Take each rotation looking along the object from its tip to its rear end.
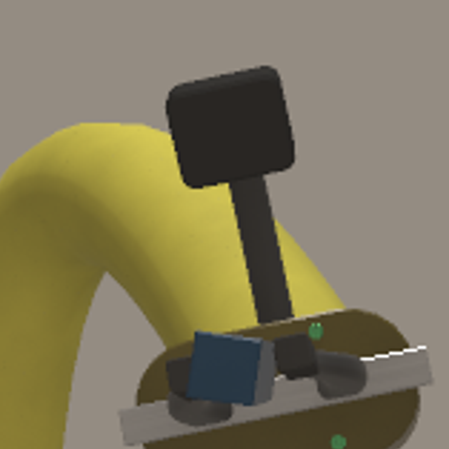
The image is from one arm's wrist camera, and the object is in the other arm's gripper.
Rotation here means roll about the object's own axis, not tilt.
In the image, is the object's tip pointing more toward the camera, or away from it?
toward
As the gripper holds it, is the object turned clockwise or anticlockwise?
clockwise
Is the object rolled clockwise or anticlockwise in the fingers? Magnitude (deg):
clockwise, 19.7°
